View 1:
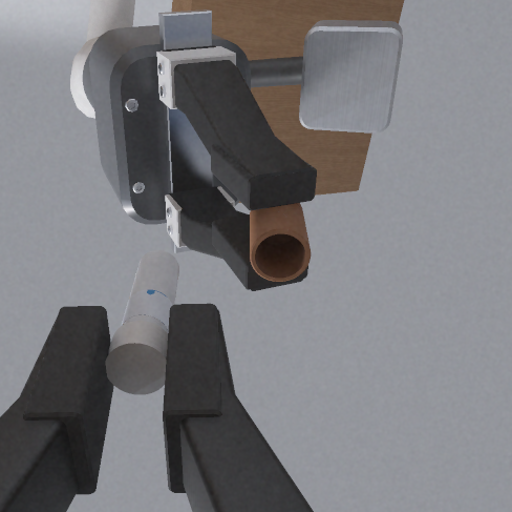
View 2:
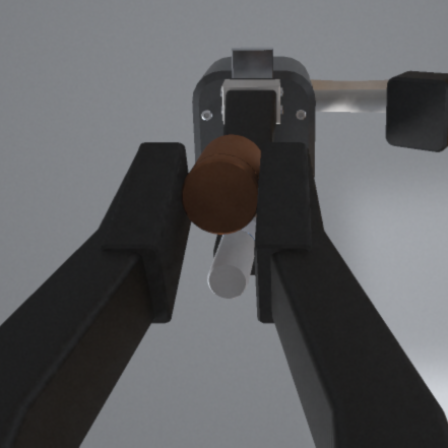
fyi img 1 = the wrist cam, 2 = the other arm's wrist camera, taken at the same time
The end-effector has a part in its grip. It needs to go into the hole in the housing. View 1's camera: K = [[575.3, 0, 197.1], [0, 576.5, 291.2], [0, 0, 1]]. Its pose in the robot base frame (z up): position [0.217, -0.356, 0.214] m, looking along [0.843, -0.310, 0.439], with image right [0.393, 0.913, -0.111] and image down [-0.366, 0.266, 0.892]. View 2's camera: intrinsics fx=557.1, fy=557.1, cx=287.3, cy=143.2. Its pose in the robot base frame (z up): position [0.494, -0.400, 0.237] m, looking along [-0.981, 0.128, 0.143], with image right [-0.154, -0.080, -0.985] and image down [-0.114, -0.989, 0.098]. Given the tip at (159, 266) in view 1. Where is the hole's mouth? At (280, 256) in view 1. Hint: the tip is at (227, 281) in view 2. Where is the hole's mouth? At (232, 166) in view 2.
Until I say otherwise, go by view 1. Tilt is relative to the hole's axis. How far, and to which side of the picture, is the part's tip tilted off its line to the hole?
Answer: 2° to the left

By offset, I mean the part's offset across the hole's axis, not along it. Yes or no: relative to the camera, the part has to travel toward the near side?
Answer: Yes

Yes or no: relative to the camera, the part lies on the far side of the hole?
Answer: Yes

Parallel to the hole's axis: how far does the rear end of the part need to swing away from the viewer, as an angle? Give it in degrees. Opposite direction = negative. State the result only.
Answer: 2

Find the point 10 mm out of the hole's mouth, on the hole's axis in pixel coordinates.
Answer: (282, 275)

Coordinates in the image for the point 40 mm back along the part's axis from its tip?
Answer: (140, 355)

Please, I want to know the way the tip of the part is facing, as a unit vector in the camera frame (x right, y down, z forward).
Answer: [0.04, -0.50, 0.86]

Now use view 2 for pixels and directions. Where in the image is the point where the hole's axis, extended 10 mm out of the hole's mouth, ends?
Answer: (236, 156)

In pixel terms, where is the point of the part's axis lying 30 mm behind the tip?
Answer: (241, 236)

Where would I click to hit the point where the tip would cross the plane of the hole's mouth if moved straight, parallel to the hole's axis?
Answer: (226, 286)

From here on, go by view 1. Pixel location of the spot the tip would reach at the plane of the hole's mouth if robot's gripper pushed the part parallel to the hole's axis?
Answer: (160, 262)

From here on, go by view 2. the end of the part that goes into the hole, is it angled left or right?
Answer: left
